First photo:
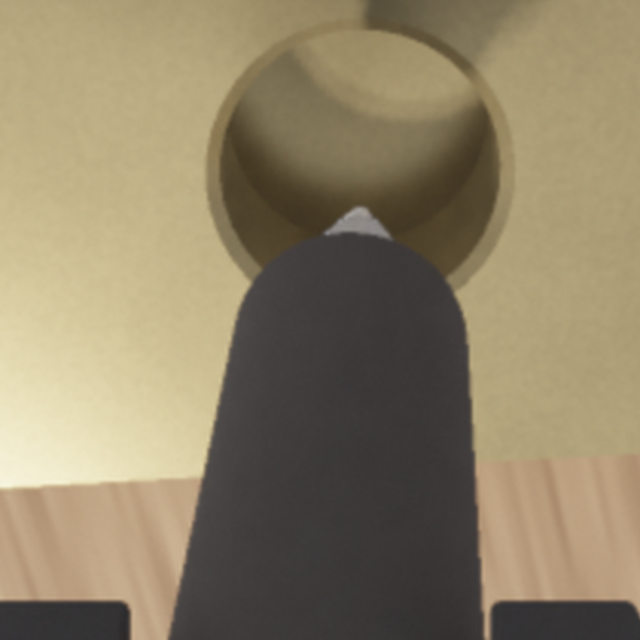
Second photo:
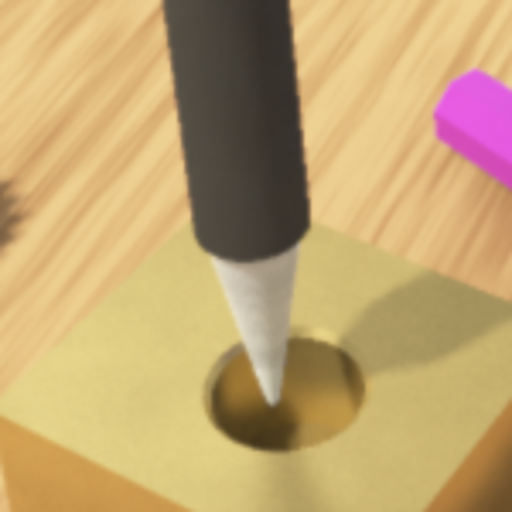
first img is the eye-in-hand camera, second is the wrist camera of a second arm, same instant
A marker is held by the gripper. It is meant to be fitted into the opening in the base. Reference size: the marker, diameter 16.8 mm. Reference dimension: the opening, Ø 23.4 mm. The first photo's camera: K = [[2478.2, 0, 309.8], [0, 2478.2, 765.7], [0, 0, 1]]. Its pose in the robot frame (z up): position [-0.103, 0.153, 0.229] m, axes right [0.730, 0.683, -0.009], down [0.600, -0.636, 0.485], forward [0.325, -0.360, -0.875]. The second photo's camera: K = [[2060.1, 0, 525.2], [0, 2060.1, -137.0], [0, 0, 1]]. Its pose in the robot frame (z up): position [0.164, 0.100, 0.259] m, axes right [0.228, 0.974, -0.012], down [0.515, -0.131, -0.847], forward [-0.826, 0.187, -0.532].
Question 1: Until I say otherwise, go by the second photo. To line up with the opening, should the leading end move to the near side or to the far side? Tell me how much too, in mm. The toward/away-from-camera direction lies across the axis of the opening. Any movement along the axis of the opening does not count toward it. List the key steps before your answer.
The second photo: leading end at [273, 400], opening at [287, 387]
The first photo: leading end at [360, 217], opening at [360, 176]
Let g be the gap along the axis, d the offset away from the second photo's camera, and s the offset to the right in the second photo
s ≈ -2.3 mm
In the second photo it looks -1.6 mm out along the axis: 0.7 g + 0.72 d = -1.6
In the first photo it looks 3.3 mm out along the axis: 0.27 g - 0.72 d - 0.64 s = 3.3
Solving: g = 0.2 mm, d = -2.5 mm
Answer: 2.5 mm to the far side
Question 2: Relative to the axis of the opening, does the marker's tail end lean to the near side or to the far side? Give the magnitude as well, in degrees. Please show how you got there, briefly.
If it were straight, the marker would be seen about 44° from end-on
It's seen about 46° from end-on
Its tail end leans 46 - 44 = 2° to the far side, so its leading end points to the near side
Answer: 2 degrees to the far side
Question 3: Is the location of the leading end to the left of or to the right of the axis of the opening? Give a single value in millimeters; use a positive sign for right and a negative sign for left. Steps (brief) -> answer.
Leading end at [273, 400], opening at [287, 387]
Gap along the axis ≈ 0.2 mm
Pushed straight in, it lands at [273, 401]
Its miss has a component of 15.5 px left
Scale that way ≈ 6.67 px/mm
Offset = 15.5 / 6.67 = 2.3 mm
Answer: -2.3
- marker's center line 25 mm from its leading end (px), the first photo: [353, 307]
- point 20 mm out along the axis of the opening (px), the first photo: [362, 249]
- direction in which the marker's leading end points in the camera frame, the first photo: [0.04, -0.47, 0.88]
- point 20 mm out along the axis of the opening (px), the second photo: [277, 290]
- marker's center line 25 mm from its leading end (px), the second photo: [258, 273]
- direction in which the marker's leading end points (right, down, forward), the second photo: [0.02, 0.86, 0.50]
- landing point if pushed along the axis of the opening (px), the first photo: [360, 216]
